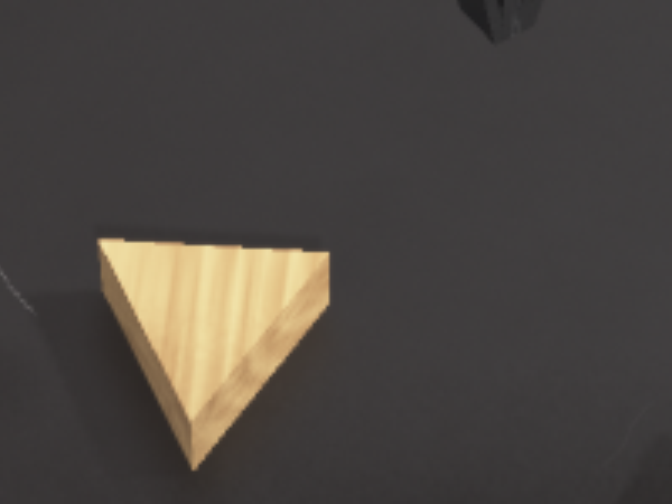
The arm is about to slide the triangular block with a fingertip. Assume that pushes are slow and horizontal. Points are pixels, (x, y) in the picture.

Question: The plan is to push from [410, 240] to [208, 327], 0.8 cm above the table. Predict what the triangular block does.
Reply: It slides along with almost no turn.
